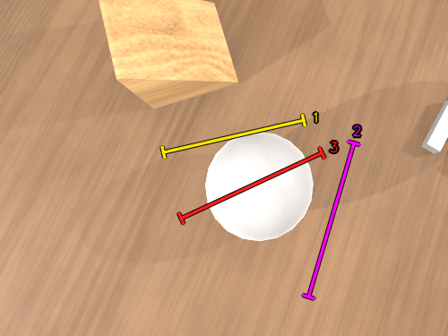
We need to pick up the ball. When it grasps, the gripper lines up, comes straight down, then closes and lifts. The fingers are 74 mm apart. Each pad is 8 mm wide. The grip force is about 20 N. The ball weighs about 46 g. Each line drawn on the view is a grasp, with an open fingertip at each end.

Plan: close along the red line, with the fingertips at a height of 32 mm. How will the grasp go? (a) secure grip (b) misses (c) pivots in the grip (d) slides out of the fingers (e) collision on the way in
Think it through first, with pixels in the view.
Open fingertips: (181, 218) and (321, 152)
Way in: clear.
The fingers overlap it by 21 mm from their tips.
Width at the pads: 50 mm
Once gripped, the pads press on it about 10° from head-on.
Weight: about 46 g
Center of mass: (259, 184), 1 mm horizontally from the middle of where it's gripped
The pads can hold that.
Answer: a
